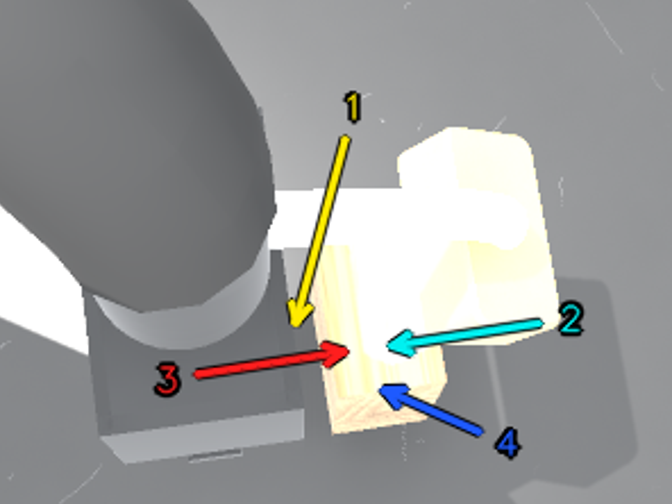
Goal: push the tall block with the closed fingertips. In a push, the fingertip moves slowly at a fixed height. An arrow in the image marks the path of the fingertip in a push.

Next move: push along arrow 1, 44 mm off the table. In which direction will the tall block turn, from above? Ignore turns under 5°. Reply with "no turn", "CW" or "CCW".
CCW
